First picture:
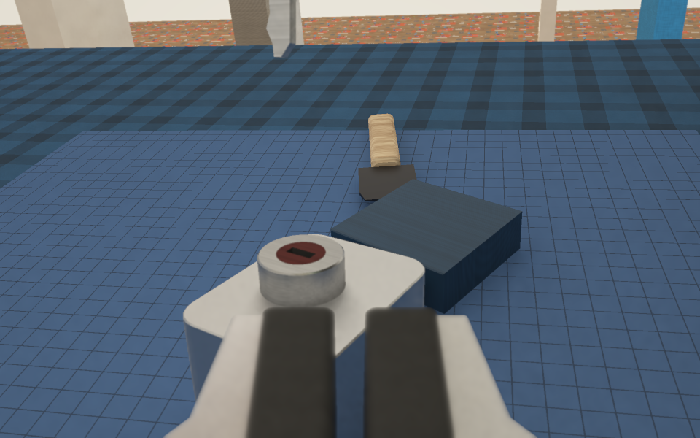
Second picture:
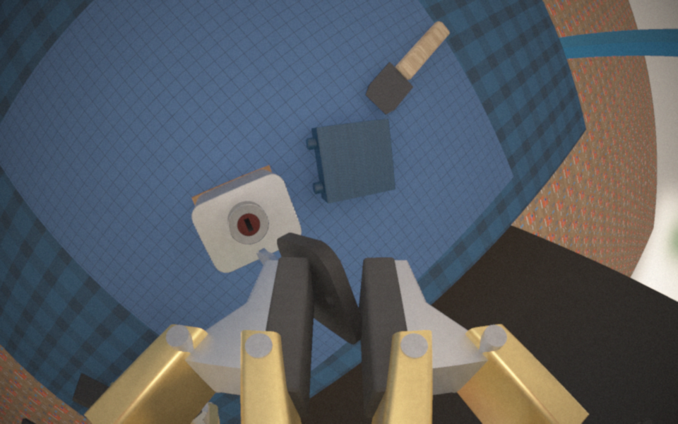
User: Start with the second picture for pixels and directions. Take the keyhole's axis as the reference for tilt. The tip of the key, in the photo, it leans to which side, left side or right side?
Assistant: left

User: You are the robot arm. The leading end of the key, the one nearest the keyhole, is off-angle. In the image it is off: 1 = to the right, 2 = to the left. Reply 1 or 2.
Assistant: 2

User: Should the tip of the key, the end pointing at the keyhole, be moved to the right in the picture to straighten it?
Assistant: Yes

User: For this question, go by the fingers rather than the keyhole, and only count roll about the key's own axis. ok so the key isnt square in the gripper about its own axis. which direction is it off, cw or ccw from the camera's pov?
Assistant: ccw

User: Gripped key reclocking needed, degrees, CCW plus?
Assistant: -22°

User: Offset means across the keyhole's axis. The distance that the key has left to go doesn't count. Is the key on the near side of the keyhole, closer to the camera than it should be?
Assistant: Yes

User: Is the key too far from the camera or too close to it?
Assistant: Too close to the camera, by 2 mm.

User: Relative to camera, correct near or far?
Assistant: Far

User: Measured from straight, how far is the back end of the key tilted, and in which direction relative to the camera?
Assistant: 5°, toward the camera

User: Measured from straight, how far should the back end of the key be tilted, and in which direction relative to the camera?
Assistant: 5°, away from the camera

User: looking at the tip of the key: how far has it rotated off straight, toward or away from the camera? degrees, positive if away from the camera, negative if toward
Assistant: +5°
